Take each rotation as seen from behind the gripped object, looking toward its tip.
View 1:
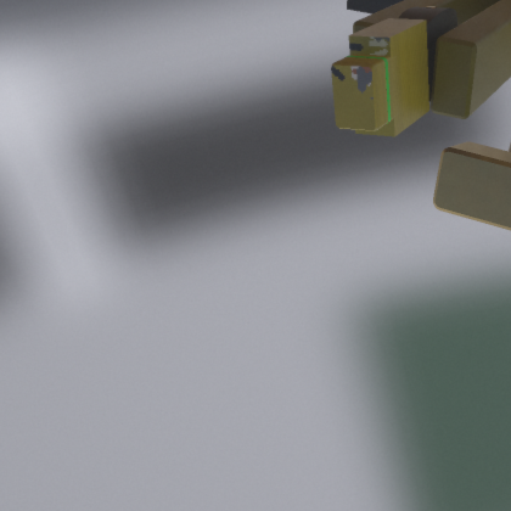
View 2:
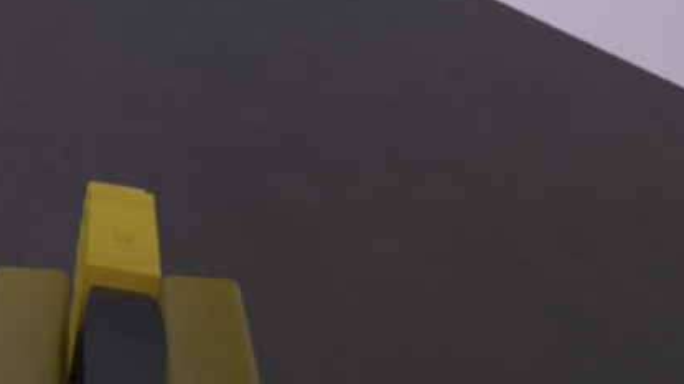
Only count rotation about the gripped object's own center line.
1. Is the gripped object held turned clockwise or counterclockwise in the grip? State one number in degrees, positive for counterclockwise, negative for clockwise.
-8
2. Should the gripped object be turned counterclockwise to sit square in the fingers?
yes
